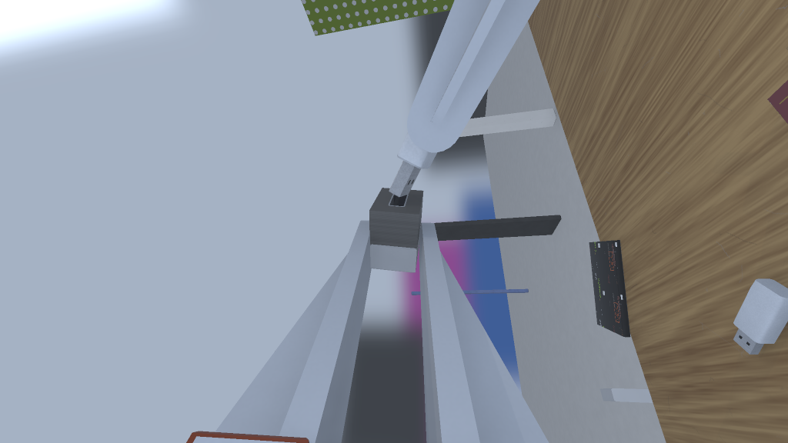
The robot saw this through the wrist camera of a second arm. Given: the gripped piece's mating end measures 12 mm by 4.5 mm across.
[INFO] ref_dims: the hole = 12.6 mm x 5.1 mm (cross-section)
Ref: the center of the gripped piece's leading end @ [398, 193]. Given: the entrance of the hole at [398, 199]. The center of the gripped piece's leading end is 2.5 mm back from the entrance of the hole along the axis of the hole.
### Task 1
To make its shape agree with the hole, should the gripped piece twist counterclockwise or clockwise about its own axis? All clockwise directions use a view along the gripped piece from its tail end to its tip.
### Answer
Counterclockwise

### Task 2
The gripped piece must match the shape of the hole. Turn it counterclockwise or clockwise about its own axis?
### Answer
Counterclockwise

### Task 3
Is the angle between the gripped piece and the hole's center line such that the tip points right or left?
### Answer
Left

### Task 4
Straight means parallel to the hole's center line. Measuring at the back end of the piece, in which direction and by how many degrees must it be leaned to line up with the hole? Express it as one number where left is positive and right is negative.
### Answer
+23.9°

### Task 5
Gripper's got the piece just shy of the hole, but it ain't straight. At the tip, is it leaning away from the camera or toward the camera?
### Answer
Toward

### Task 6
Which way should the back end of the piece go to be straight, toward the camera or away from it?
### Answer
Toward the camera, by 7.1°.

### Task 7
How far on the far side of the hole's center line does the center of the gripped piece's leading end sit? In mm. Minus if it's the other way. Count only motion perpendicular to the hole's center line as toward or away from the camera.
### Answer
0.0

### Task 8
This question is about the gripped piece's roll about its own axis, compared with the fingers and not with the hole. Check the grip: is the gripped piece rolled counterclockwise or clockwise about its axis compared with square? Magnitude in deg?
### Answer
Clockwise, 16.5°

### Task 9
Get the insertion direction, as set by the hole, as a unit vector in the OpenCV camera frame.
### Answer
[-0.02, 0.89, 0.45]

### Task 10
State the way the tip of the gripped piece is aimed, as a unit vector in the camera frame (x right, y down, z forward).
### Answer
[-0.43, 0.85, 0.32]

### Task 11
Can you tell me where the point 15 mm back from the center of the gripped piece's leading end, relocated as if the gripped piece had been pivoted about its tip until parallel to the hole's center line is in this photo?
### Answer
[400, 151]

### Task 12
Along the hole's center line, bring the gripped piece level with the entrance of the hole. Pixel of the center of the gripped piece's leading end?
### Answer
[398, 199]

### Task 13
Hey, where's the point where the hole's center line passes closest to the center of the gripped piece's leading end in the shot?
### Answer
[399, 193]
